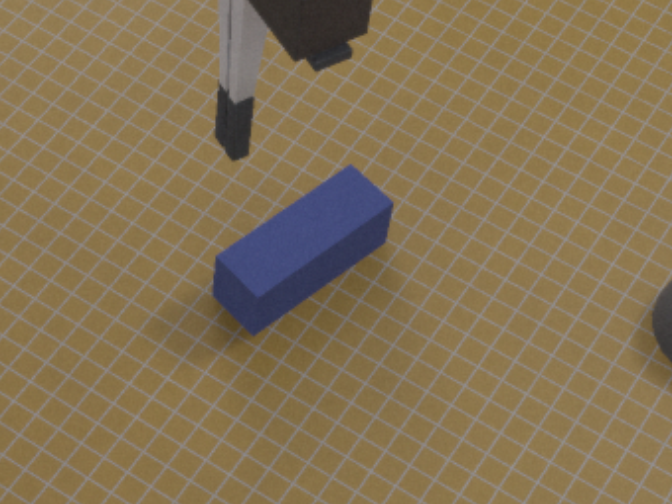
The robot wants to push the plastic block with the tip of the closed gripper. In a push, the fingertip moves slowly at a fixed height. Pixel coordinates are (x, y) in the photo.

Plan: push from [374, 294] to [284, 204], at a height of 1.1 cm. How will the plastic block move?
It slides, and turns counterclockwise by about 55° (seen from above).
